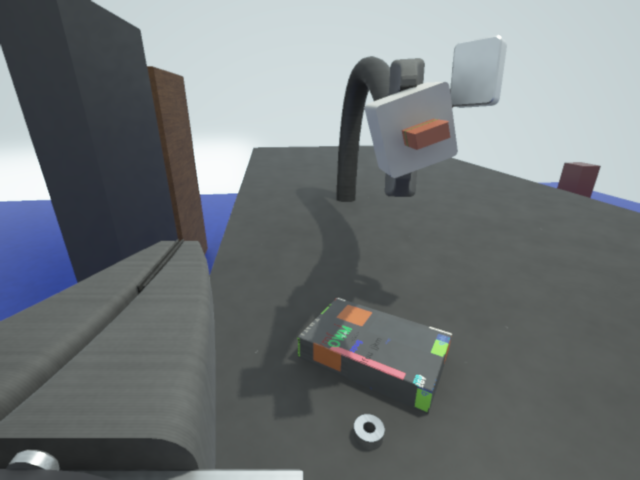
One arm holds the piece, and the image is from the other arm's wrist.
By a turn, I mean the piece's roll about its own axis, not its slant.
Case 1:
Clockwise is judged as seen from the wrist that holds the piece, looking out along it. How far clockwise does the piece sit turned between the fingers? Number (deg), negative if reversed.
19
